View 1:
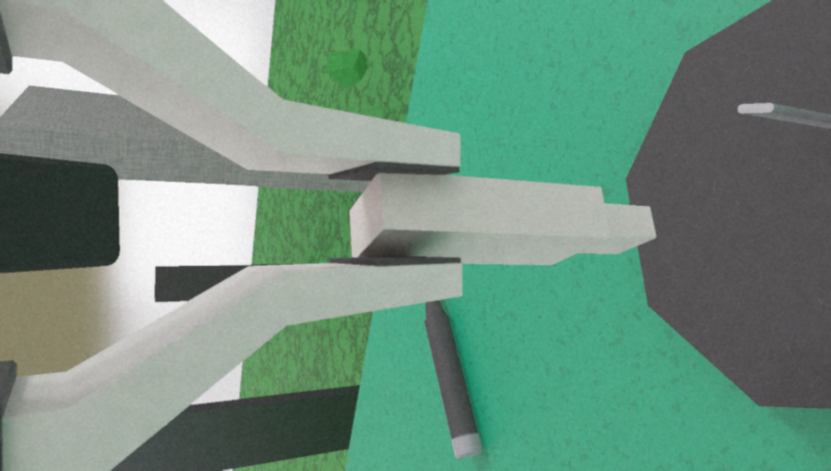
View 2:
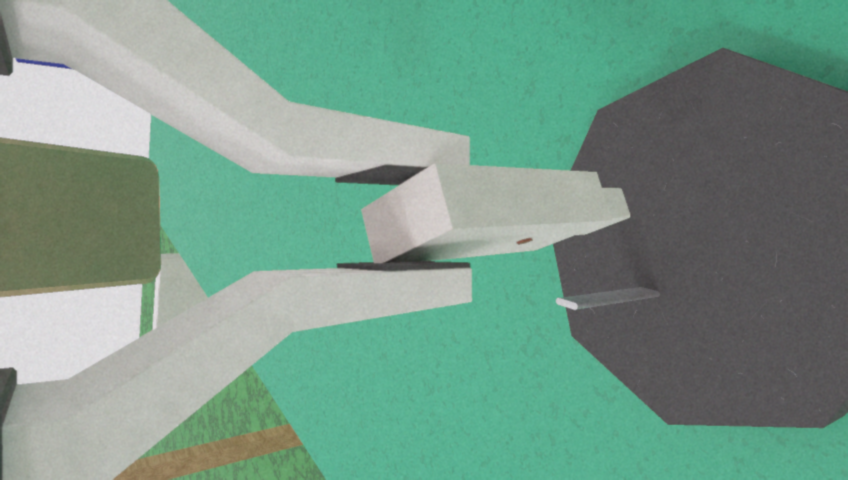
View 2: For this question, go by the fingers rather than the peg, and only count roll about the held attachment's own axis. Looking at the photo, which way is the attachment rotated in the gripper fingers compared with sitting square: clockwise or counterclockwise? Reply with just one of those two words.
counterclockwise

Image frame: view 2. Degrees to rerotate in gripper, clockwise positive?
+17°

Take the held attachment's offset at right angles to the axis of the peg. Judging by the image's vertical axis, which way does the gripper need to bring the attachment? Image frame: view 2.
Down

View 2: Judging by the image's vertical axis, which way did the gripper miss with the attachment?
Up

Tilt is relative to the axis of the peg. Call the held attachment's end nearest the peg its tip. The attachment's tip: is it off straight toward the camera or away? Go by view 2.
Away, by 6°.

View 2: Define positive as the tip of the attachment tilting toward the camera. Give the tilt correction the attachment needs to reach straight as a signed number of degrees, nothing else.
6

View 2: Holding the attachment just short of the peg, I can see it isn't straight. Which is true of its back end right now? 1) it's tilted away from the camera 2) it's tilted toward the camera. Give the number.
2

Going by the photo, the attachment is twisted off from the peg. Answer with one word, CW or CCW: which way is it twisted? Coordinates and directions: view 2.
CCW

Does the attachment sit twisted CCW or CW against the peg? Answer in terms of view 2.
It sits twisted 27° CCW.

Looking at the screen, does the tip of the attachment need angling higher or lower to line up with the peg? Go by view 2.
Lower

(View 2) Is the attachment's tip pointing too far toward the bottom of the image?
No

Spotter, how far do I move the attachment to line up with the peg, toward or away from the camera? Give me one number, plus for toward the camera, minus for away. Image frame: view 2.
-20.6 mm

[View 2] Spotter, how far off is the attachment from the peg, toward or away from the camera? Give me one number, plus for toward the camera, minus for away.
+20.6 mm
